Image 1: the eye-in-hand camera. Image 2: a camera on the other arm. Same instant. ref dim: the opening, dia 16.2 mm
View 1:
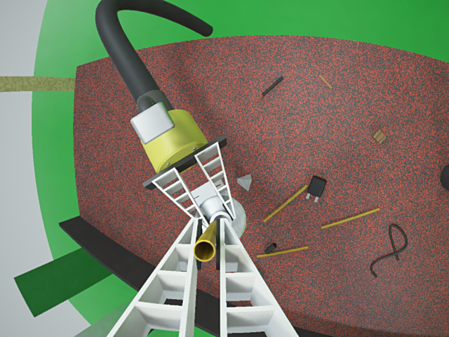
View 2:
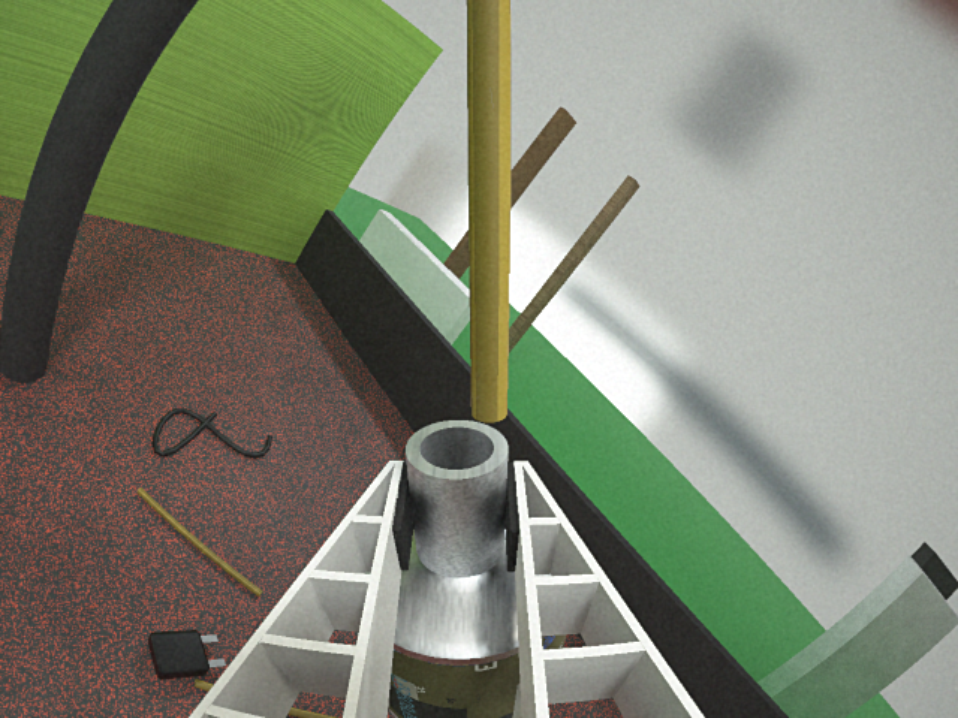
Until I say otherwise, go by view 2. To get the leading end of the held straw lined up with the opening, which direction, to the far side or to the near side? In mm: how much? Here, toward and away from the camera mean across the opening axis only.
far side, 2.3 mm

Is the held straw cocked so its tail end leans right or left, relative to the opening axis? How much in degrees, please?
left, 0.4°

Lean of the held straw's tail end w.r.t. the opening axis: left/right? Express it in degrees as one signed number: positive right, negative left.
-0.4

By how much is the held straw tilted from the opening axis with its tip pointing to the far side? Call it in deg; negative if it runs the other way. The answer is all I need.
0.4
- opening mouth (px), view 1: (220, 222)
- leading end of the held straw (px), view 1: (213, 224)
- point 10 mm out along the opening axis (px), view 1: (221, 222)
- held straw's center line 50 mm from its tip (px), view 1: (212, 228)
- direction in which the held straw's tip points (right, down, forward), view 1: [-0.02, 0.19, 0.98]
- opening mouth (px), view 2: (456, 447)
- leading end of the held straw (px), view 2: (489, 412)
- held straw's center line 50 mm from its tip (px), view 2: (489, 154)
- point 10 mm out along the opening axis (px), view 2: (455, 407)
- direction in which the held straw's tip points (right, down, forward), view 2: [0.01, 0.91, 0.42]
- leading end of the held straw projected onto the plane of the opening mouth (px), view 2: (488, 453)
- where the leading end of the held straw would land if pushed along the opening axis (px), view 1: (214, 223)

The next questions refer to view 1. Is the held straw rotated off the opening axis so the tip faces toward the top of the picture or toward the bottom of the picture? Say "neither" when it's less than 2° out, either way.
neither
